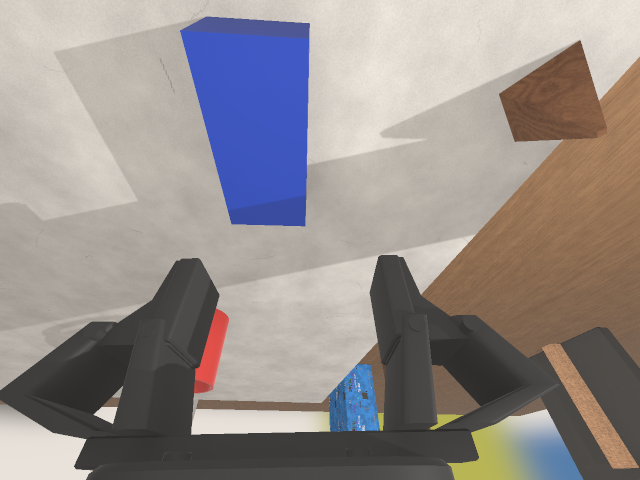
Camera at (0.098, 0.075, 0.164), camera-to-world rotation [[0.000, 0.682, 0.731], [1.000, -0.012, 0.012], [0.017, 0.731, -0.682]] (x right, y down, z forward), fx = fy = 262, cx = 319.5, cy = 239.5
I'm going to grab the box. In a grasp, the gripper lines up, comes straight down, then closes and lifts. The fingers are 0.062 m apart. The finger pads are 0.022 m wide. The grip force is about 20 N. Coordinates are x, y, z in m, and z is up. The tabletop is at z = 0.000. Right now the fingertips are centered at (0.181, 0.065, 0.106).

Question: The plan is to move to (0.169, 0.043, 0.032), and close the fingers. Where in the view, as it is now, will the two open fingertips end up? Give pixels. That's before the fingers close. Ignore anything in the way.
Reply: (199, 151) and (315, 150)

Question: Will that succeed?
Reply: Yes.

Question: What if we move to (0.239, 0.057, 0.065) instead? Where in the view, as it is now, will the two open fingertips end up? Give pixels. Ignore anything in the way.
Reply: (242, 276) and (337, 275)

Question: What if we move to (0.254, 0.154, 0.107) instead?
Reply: (400, 347) and (505, 345)

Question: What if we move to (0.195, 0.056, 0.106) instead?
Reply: (199, 296) and (347, 294)
